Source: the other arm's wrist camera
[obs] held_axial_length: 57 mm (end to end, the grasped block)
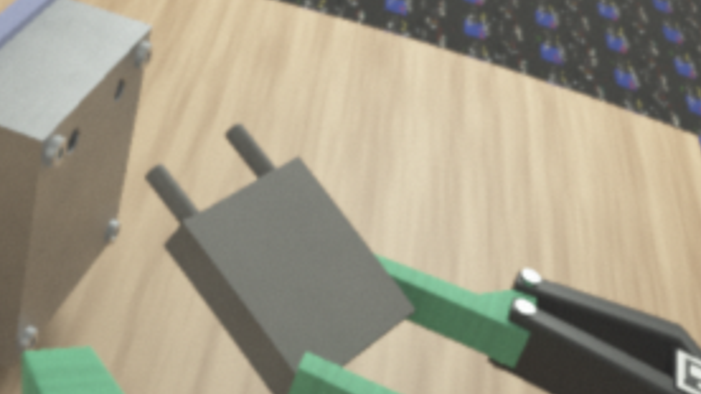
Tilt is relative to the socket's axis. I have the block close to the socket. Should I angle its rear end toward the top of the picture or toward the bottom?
Top
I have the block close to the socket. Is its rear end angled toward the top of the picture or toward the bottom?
Bottom
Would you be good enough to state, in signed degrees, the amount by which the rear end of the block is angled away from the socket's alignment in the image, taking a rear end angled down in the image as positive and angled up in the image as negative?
+31°
